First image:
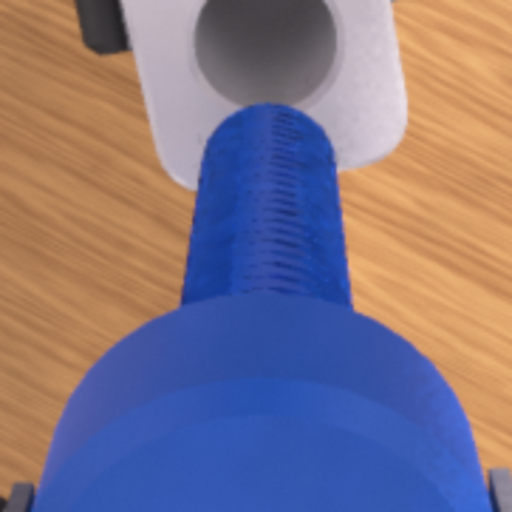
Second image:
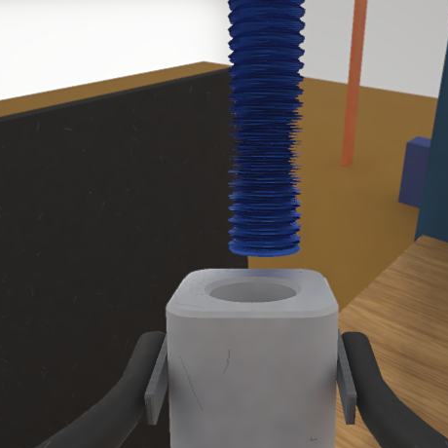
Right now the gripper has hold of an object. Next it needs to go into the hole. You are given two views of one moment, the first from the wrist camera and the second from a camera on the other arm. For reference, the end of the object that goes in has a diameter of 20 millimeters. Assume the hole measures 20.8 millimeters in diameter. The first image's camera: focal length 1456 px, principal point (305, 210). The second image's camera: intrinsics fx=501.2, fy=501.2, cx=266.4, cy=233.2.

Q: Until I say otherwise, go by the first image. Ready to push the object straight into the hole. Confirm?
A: Not yet. Move the object 17 mm toward the viewer. Then slide it straight in.
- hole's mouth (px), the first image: (265, 43)
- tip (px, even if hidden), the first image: (268, 166)
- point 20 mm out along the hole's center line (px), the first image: (265, 80)
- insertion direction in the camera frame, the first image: [-0.03, -0.35, 0.94]
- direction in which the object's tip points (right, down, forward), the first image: [-0.02, -0.35, 0.94]
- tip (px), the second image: (264, 250)
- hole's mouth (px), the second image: (253, 288)
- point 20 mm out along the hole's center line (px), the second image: (252, 205)
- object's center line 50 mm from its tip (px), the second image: (266, 57)
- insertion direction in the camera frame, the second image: [0.00, 0.99, 0.16]
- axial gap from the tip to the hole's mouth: 6 mm
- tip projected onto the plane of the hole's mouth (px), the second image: (264, 272)
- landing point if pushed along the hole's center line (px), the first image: (268, 152)
